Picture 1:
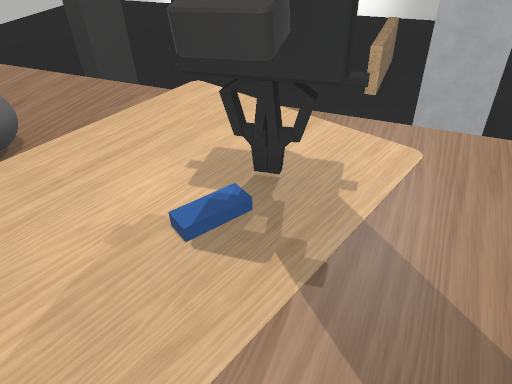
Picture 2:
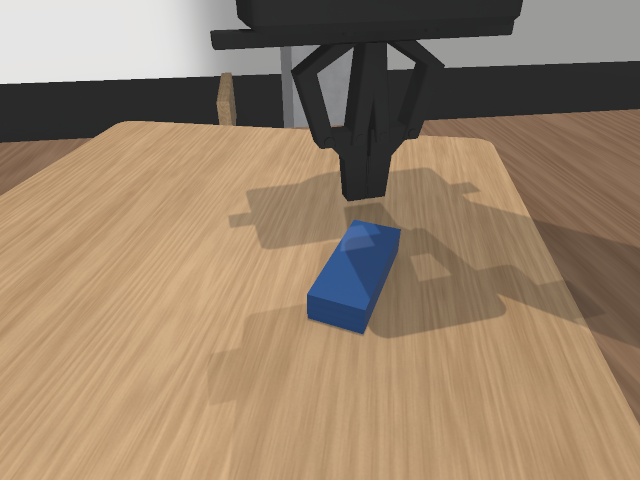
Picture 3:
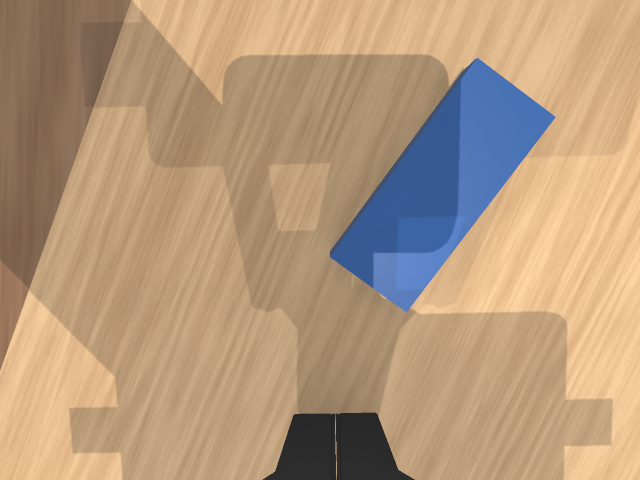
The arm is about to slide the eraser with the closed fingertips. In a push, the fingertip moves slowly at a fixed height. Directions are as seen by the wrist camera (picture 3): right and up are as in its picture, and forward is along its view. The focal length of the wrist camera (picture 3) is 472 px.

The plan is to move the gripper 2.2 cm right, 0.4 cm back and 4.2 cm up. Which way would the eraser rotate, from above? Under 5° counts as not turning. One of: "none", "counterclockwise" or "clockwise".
counterclockwise
